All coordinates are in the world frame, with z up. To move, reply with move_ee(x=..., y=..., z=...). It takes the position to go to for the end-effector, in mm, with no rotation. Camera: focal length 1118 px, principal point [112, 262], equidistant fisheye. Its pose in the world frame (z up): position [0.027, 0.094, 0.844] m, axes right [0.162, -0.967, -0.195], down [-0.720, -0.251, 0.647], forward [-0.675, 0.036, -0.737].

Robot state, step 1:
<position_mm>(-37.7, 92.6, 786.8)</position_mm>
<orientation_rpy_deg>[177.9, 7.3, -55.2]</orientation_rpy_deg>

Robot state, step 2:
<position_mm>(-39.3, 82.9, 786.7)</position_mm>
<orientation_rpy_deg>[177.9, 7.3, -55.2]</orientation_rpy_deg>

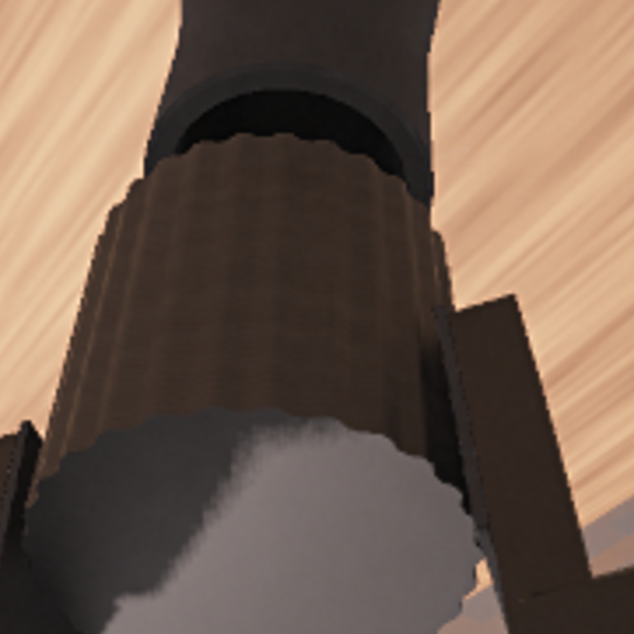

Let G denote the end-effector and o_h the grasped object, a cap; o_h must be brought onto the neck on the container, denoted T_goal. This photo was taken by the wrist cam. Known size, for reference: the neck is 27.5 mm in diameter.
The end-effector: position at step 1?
(-37.7, 92.6, 786.8)
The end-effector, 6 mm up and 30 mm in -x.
move_ee(x=-69.3, y=82.9, z=792.7)
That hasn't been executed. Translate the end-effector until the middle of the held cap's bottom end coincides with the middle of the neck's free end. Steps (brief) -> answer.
Now at (-39.3, 82.9, 786.7)
Move by (5.3, 0.5, -7.5)
x: -39.3 + 5.3 = -34.0
y: 82.9 + 0.5 = 83.4
z: 786.7 - 7.5 = 779.2
Final answer: move_ee(x=-34.0, y=83.4, z=779.2)
